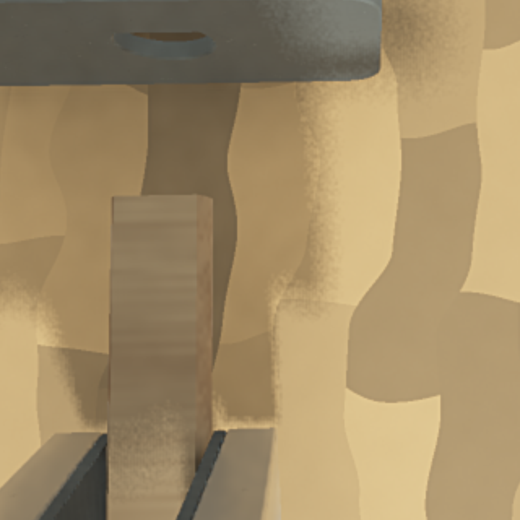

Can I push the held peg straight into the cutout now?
Yes. It's lined up and straight, so push it straight in.
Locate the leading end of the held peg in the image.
(163,199)
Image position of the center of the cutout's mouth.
(164,43)
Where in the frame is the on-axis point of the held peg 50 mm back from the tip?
(159,497)
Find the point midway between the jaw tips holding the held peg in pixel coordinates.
(169,484)
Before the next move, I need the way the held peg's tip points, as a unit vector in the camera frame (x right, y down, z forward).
[-0.02, -0.99, 0.11]
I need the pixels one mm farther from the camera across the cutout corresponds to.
1.9
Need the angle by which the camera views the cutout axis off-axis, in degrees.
71°
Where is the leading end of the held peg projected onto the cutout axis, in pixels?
(163,199)
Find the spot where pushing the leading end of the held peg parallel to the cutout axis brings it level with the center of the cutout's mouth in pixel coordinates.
(164,43)
